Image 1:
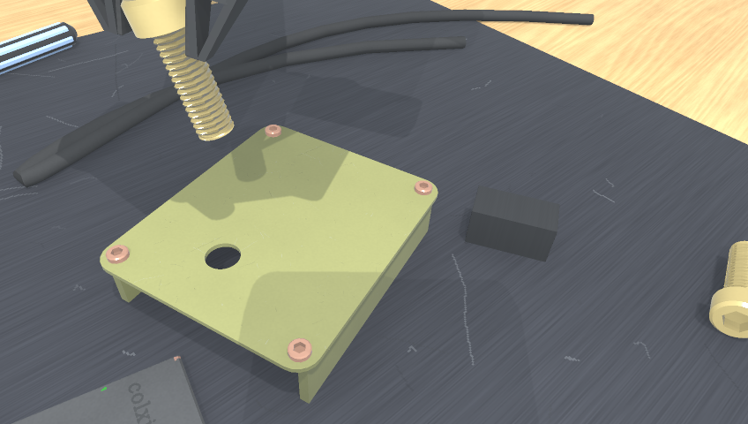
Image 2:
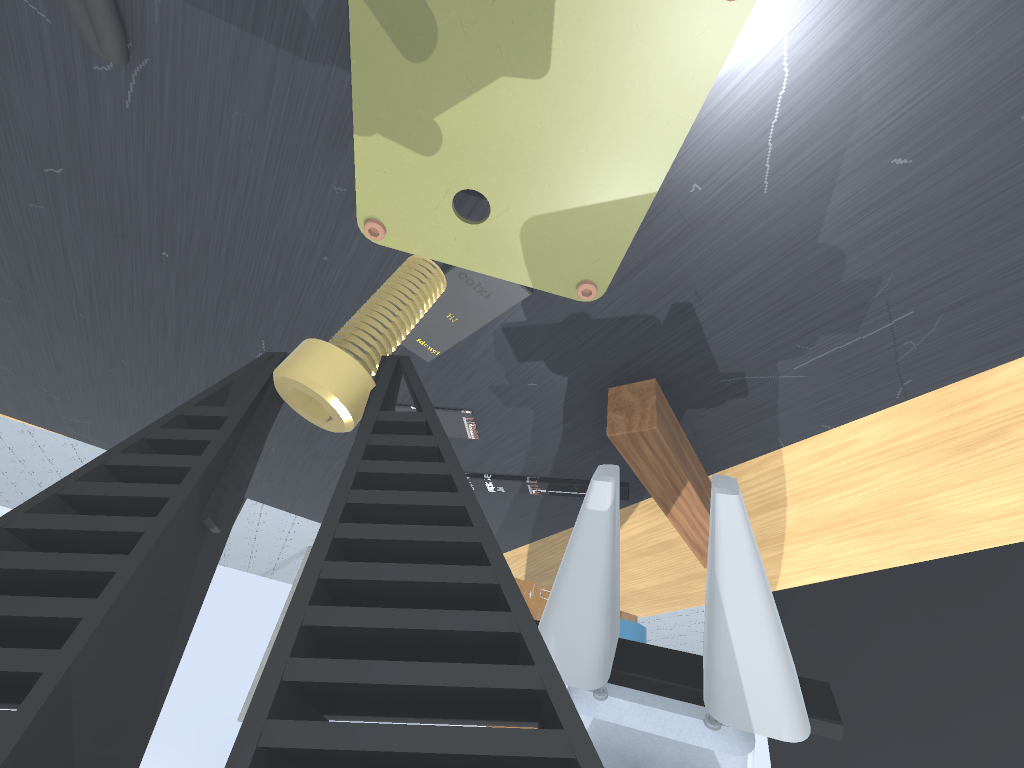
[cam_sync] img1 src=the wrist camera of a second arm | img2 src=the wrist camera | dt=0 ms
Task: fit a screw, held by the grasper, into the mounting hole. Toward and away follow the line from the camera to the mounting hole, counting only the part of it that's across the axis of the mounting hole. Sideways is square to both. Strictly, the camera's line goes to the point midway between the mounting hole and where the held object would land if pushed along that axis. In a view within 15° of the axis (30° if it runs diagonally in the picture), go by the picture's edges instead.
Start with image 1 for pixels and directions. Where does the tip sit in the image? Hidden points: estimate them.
[216, 131]

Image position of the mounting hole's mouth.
[222, 256]

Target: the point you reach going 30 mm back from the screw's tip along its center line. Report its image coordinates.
[165, 18]

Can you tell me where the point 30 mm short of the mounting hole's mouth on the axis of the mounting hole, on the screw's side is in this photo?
[207, 177]

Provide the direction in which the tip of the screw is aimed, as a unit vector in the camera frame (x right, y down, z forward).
[0.22, 0.77, 0.60]

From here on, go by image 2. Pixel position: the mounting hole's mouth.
[471, 207]

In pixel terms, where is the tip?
[426, 274]

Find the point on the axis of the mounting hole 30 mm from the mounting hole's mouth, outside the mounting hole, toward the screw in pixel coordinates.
[444, 281]

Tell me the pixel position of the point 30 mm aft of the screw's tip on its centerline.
[334, 378]

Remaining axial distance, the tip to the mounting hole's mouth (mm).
38.4 mm

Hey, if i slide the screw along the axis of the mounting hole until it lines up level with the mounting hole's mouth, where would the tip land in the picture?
[465, 175]

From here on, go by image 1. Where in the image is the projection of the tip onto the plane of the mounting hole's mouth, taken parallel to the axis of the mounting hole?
[234, 235]

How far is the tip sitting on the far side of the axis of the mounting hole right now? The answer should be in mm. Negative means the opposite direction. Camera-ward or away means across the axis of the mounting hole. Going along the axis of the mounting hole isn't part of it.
7.8

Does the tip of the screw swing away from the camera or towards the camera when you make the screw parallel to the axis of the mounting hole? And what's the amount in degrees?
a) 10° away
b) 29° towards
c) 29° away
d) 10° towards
a

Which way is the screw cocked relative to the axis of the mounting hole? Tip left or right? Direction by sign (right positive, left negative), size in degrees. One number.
13

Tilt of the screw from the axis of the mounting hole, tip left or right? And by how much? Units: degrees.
right, 13°

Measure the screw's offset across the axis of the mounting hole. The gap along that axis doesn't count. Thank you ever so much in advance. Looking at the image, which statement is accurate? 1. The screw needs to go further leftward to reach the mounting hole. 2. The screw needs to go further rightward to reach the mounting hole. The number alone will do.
1

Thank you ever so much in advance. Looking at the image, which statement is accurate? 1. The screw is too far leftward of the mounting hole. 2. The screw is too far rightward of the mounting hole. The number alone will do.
2
